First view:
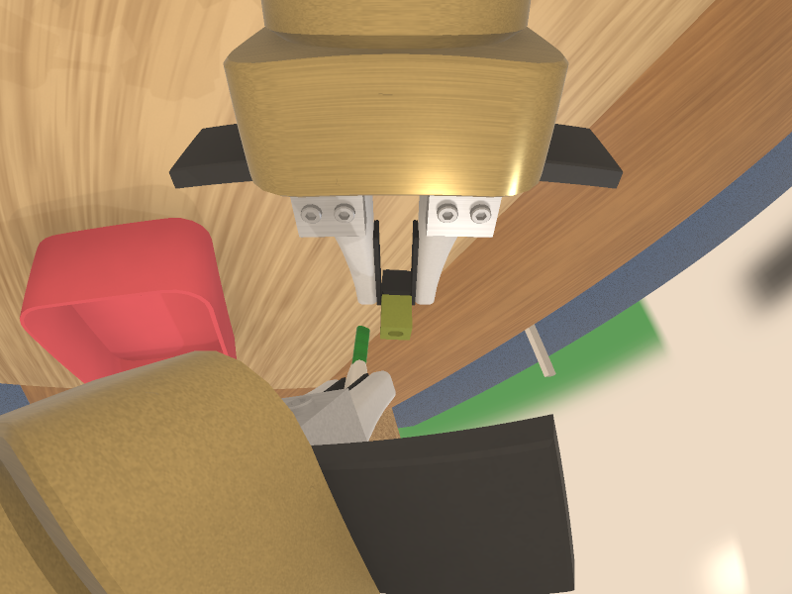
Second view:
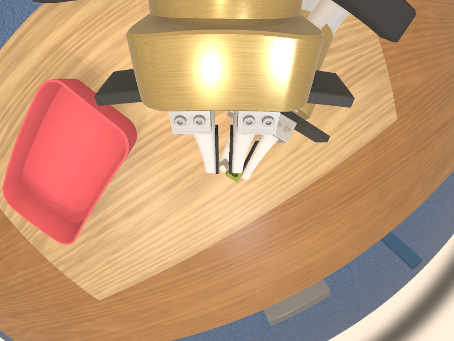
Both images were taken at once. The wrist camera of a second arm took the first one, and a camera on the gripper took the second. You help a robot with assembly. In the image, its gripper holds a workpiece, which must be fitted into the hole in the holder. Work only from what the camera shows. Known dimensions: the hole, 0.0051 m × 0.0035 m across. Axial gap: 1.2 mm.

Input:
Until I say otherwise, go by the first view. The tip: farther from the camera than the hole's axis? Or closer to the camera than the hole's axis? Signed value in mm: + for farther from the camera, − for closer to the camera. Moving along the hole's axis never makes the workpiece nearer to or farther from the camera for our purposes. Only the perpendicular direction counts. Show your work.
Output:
The first view: tip at (363, 328), hole at (395, 333)
The second view: tip at (225, 161), hole at (234, 174)
Let g be the gap along the axis, d the offset away from the first view's camera, and s the offset to the right in the first view
s ≈ -10.2 mm
In the first view it looks -1.5 mm out along the axis: 0.88 g + 0.47 d + 0.02 s = -1.5
In the second view it looks -4.3 mm across the axis (right is positive): -0.68 d + 0.73 s = -4.3
Solving: g = 1.0 mm, d = -4.6 mm
Answer: -4.6
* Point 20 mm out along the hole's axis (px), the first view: (395, 392)
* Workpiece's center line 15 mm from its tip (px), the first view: (357, 373)
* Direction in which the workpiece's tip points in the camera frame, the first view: [0.07, -0.83, 0.56]
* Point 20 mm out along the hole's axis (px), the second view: (236, 181)
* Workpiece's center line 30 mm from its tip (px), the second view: (223, 167)
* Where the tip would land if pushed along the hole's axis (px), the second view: (225, 161)
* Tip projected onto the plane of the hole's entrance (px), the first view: (363, 325)
